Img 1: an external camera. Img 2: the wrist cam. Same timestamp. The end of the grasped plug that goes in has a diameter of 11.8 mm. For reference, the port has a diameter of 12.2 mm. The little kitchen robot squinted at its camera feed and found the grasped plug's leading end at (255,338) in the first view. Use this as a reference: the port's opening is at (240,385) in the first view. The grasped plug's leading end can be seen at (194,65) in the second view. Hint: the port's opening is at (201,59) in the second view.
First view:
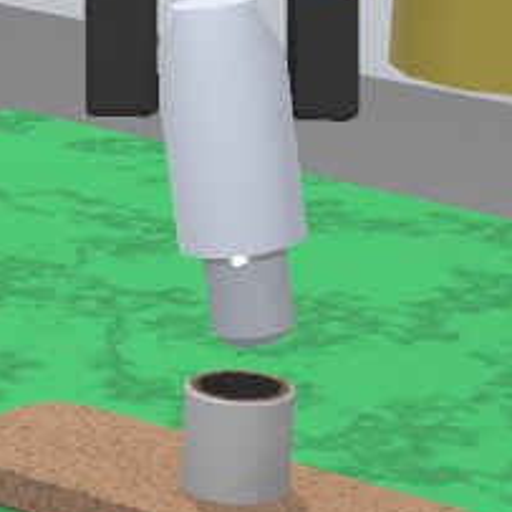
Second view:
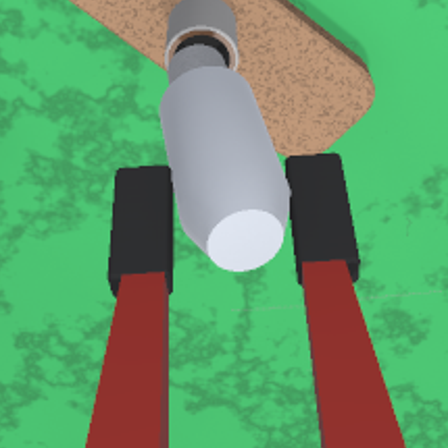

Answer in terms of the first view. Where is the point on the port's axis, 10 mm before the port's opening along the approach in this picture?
(244,318)

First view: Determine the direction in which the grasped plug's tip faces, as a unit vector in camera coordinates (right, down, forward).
[0.11, 0.93, 0.34]

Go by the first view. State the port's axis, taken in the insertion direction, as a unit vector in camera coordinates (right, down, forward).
[-0.06, 0.93, 0.35]

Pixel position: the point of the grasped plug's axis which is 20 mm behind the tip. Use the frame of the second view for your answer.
(212,127)

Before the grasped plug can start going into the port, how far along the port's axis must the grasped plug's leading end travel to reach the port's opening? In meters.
0.0082 m

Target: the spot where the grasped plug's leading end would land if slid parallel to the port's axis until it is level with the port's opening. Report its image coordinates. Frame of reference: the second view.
(195,44)

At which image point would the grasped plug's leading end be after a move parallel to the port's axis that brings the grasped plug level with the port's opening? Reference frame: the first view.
(252,394)

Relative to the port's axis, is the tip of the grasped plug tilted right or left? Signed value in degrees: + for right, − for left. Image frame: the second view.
-10.0

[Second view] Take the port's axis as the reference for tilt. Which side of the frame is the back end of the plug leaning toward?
Right

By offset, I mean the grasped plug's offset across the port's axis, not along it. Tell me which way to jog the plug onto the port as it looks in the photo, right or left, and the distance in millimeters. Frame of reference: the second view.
Right, 1.4 millimeters

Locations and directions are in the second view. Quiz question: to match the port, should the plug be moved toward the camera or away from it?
Away from it

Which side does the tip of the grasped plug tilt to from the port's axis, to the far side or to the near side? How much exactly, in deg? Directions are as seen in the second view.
1.4° to the near side

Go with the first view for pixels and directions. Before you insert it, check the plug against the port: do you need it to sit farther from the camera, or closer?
Farther
